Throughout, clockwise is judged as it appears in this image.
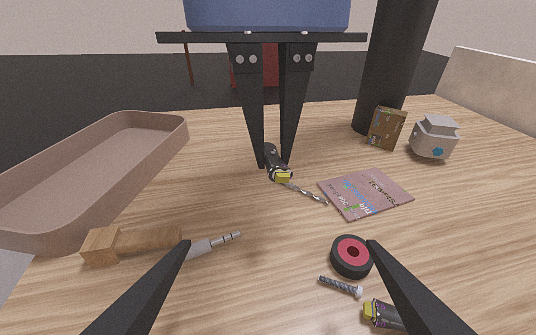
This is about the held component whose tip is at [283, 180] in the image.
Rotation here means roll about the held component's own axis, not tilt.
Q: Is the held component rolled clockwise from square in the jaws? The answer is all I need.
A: Yes
